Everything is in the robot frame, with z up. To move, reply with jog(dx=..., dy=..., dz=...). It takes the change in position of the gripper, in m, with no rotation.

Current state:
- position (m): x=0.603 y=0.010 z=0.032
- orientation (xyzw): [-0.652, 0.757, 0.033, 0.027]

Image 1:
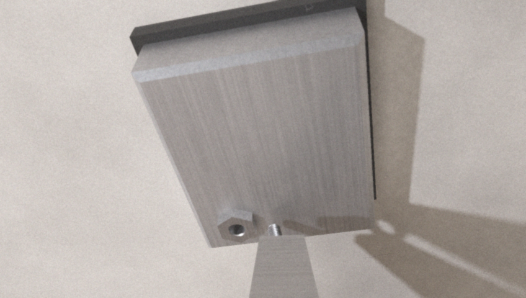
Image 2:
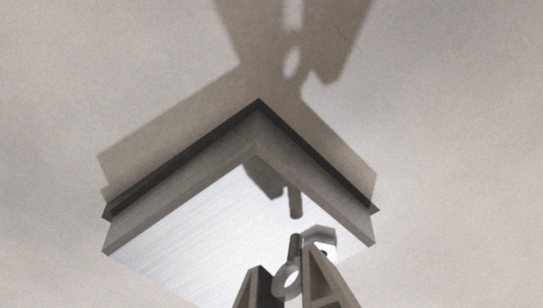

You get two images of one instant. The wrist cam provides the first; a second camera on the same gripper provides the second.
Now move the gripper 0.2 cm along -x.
jog(dx=-0.002, dy=0.000, dz=0.000)
